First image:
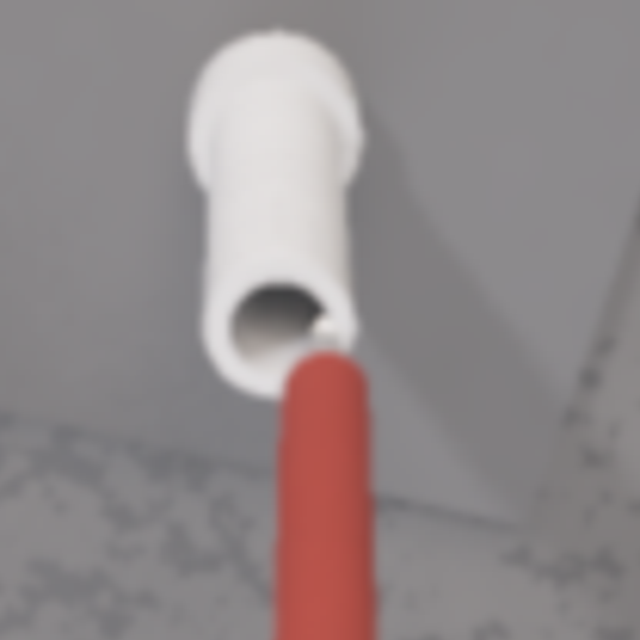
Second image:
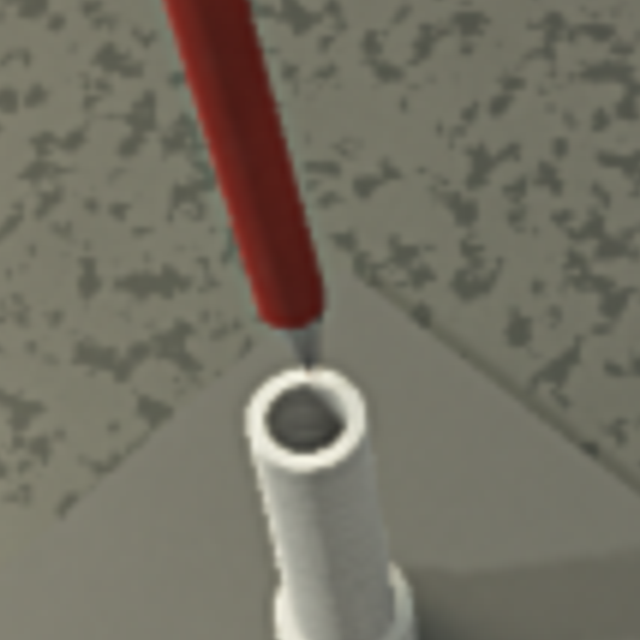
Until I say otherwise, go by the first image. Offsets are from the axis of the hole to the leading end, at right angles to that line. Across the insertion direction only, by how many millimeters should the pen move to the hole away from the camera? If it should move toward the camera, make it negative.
+0.9 mm
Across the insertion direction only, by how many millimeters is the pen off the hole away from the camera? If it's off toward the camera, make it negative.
-0.9 mm
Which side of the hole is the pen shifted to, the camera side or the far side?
The camera side, 0.9 mm.
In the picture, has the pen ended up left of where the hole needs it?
No
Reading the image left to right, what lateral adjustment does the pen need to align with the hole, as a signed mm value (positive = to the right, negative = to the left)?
-4.1 mm
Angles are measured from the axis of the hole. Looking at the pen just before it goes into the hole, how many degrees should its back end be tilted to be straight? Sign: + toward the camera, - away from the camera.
-3°
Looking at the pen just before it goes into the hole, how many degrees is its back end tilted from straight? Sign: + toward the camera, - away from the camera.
+3°
